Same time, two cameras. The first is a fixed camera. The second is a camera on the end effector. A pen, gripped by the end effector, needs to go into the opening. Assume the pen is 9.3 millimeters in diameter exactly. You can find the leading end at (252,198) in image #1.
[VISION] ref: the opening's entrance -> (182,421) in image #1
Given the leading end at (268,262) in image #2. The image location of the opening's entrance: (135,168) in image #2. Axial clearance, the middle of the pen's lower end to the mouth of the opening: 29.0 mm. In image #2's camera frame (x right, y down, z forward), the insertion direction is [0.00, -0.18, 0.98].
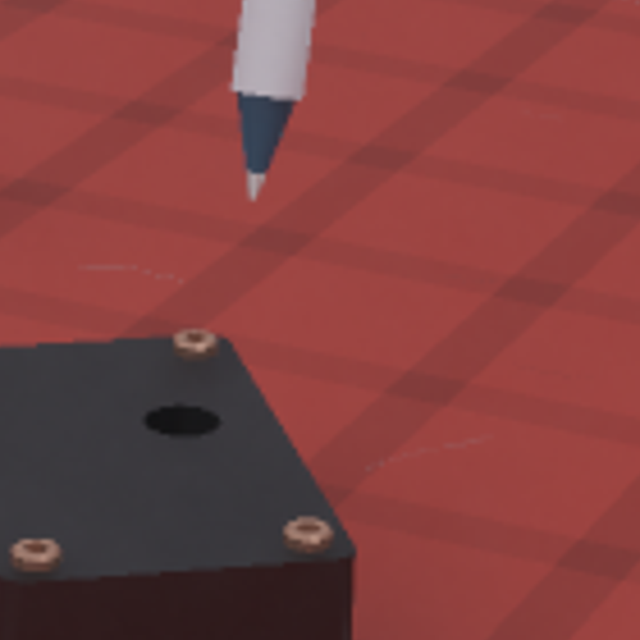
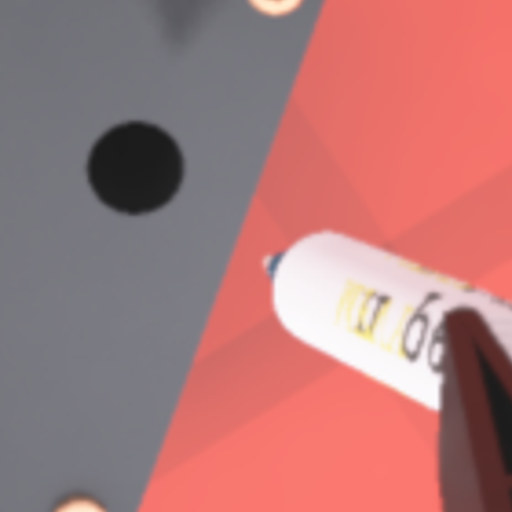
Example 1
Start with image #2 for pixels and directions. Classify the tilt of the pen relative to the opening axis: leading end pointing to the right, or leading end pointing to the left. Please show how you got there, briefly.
Leading end at (268,262)
30 mm back along its center line: (405,325)
If it were straight, that would be at (318,398)
The difference has a component of 104.9 px to the right
At about 12.97 px/mm, that's 104.9 / 12.97 = 8.1 mm
Its tail end leans asin(8.1 / 30) = 16° that way, so its leading end points to the left
Final answer: Left
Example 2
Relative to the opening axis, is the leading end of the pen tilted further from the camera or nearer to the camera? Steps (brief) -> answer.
Leading end at (268,262)
30 mm back along its center line: (405,325)
If it were straight, that would be at (318,398)
The difference has a component of 39.2 px nearer to the camera
At about 12.16 px/mm, that's 39.2 / 12.16 = 3.2 mm
Its tail end leans asin(3.2 / 30) = 6° that way, so its leading end points further from the camera
Final answer: Further
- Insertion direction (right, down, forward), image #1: [-0.05, 0.96, 0.27]
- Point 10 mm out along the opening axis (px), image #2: (143,200)
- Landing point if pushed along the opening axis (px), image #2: (231,162)
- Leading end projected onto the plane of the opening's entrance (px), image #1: (244,405)
